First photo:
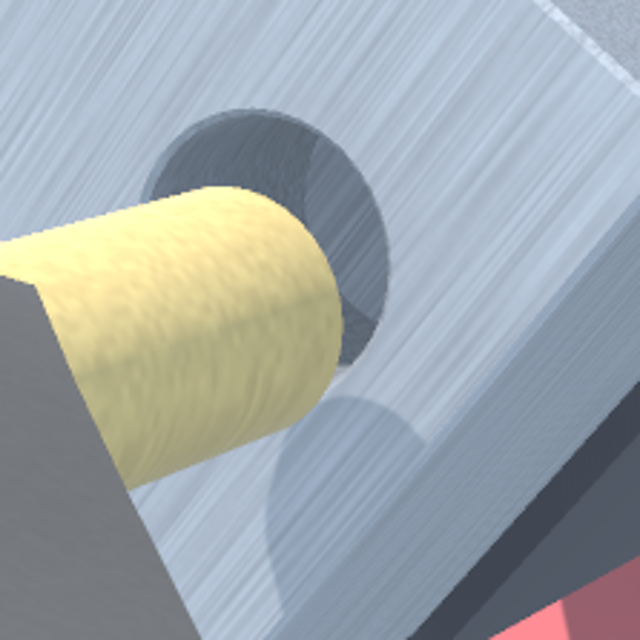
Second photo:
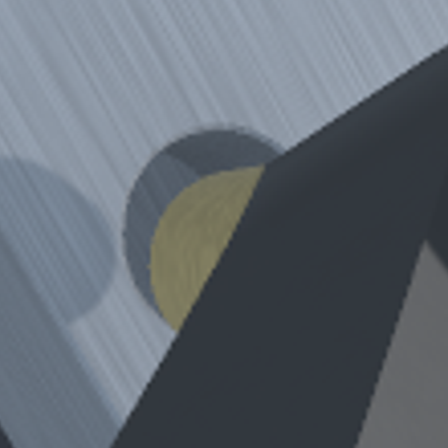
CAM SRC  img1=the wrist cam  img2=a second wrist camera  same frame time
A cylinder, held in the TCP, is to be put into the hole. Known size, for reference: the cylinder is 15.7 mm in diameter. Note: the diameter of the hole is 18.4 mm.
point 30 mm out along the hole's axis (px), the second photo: [386, 218]
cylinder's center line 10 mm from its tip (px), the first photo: [156, 337]

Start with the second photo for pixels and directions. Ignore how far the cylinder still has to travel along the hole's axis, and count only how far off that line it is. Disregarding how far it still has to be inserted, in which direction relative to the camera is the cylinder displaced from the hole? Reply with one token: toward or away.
toward
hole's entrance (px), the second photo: [224, 234]
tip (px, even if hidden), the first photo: [248, 307]
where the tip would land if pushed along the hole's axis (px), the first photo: [308, 287]
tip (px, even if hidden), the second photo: [228, 265]
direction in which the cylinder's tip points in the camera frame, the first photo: [0.67, -0.20, 0.72]
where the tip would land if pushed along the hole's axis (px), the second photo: [195, 267]
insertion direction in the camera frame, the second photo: [-0.52, 0.07, 0.85]
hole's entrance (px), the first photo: [258, 257]

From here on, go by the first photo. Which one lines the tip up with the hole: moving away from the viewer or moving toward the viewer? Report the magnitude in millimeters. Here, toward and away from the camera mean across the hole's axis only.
2.9 mm away
